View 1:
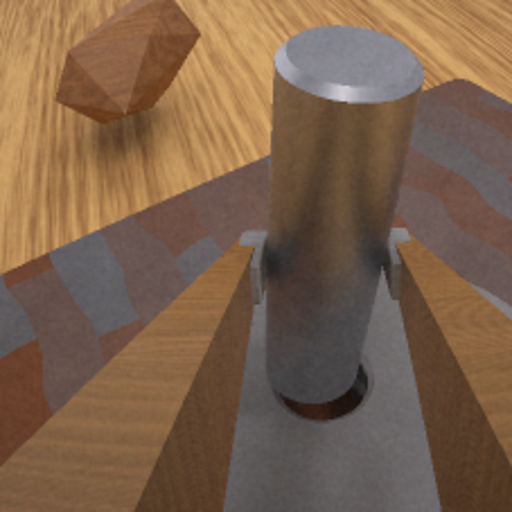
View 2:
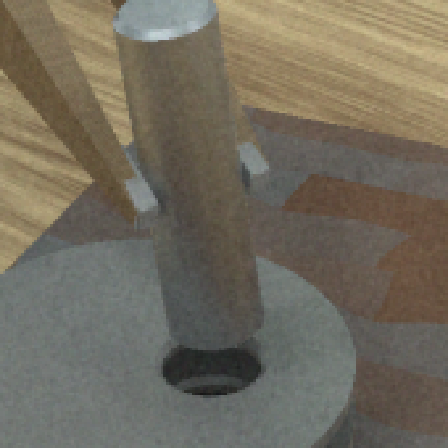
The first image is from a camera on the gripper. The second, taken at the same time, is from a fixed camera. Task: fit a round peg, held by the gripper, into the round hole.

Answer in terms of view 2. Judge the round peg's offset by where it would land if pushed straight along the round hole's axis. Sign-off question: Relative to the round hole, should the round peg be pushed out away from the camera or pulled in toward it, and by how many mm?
In toward the camera, 4 mm
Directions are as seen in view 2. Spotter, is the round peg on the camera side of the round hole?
No
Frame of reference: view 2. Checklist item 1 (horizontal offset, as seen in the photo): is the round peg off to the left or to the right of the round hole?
Right
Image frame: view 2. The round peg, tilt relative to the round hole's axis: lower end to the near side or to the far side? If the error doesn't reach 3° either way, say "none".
none
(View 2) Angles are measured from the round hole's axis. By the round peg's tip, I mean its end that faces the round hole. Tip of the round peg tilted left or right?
Right
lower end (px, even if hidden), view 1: (310, 366)
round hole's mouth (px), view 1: (322, 378)
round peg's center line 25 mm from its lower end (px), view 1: (317, 319)
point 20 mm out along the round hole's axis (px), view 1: (321, 341)
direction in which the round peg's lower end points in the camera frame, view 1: [-0.08, 0.74, 0.67]
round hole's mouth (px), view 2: (211, 360)
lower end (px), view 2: (216, 325)
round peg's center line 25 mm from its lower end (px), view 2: (205, 256)
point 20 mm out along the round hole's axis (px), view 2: (209, 304)
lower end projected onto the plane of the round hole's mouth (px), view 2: (217, 353)
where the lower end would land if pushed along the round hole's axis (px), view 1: (312, 384)
